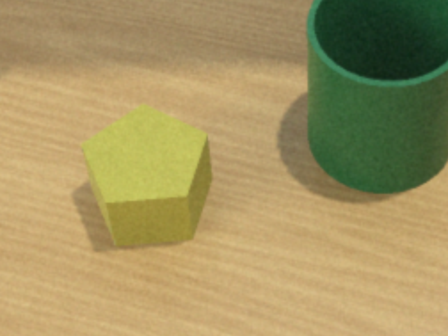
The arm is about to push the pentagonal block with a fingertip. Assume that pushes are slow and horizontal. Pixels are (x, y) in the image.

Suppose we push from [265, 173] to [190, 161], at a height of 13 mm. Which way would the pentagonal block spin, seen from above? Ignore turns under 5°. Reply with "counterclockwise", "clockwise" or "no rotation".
counterclockwise
